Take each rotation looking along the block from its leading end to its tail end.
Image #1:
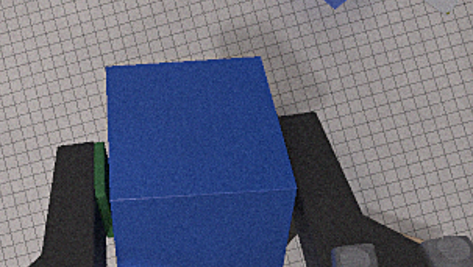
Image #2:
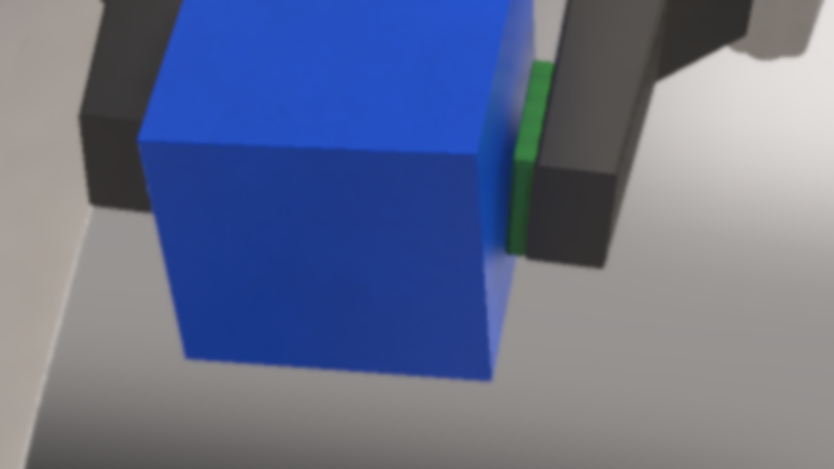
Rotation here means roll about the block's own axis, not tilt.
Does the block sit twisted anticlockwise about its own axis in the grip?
Yes

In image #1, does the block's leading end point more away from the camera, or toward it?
Away
